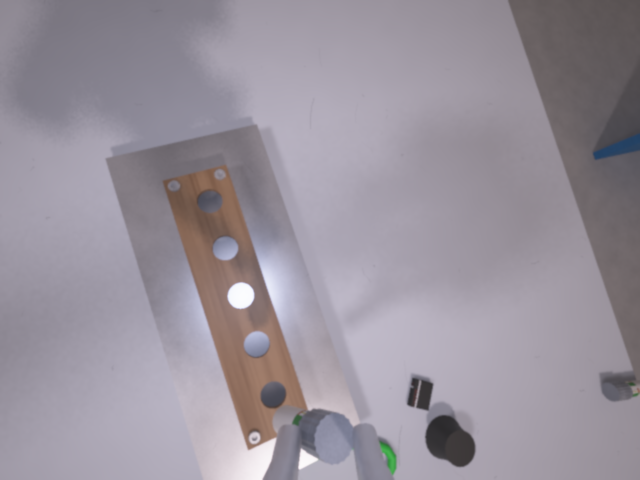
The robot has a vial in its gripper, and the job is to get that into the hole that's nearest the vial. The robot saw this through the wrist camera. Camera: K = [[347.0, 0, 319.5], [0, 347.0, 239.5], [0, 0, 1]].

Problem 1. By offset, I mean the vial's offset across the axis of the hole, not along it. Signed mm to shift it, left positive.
2 mm

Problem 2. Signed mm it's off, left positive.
-2 mm

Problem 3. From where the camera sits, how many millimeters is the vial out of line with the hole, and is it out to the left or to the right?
2 mm, to the right

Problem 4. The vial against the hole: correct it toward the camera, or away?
away

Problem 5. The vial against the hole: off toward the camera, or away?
toward the camera

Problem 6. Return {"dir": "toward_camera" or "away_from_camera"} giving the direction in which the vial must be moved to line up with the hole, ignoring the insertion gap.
{"dir": "away_from_camera"}

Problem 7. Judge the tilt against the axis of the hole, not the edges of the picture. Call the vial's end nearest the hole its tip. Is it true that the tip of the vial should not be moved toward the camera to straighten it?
No

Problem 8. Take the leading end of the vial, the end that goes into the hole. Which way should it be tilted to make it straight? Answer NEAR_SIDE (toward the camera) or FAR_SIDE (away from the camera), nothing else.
NEAR_SIDE

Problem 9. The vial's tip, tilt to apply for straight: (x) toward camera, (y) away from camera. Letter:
x

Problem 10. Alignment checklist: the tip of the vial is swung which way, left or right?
left
